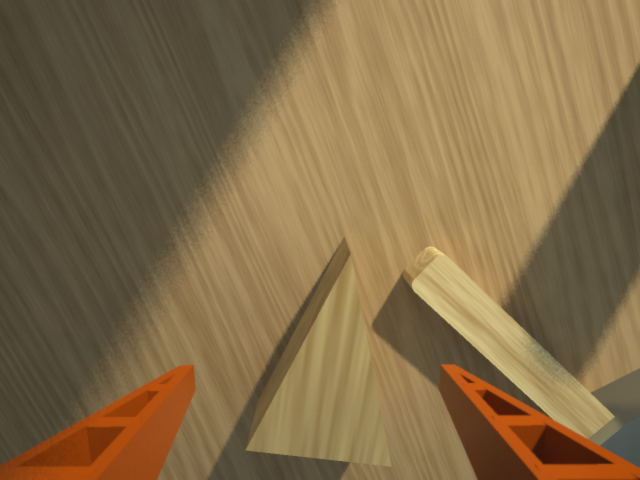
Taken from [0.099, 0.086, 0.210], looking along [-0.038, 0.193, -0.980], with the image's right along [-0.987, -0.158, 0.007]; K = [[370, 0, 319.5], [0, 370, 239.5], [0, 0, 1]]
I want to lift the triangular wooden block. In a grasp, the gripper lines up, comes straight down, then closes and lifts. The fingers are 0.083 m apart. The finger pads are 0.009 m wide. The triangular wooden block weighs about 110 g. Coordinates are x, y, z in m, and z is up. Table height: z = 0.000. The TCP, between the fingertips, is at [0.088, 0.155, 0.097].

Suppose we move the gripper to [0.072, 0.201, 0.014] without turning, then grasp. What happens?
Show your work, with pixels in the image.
Open fingertips: [261, 373] and [403, 372]
Their height above the table: 0.014 m
Way in: clear.
The fingers overlap it by 0.028 m from their tips.
Width at the pads: 0.060 m
Once gripped, the pads press on it about 20° from head-on.
Weight: about 110 g
Center of mass: [327, 372], 0.004 m horizontally from the middle of where it's gripped
The pads can hold that.
Answer: It's held firmly, and lifts cleanly.

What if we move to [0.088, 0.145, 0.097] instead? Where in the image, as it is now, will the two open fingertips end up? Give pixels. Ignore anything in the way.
[197, 350] and [446, 349]

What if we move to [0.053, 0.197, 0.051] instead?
[290, 411] and [461, 410]

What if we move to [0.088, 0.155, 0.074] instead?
[213, 345] and [421, 345]
